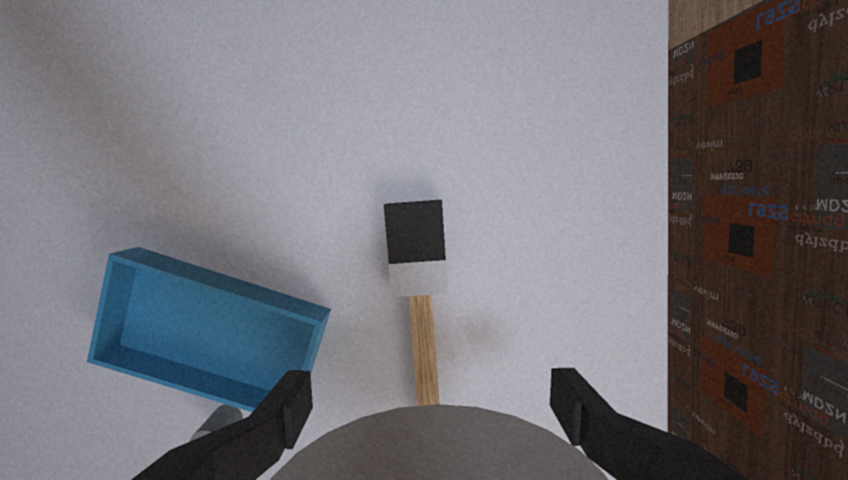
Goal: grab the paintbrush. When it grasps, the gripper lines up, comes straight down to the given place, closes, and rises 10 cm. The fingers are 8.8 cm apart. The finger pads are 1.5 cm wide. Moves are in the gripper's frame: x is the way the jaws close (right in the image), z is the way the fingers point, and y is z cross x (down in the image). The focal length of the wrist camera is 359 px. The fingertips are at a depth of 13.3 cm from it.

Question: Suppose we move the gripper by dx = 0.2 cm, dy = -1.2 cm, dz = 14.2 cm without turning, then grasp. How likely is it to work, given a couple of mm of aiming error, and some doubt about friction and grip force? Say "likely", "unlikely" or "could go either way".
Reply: could go either way

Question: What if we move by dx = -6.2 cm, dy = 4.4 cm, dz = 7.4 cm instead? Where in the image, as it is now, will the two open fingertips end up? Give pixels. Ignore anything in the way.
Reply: (251, 386) and (399, 385)
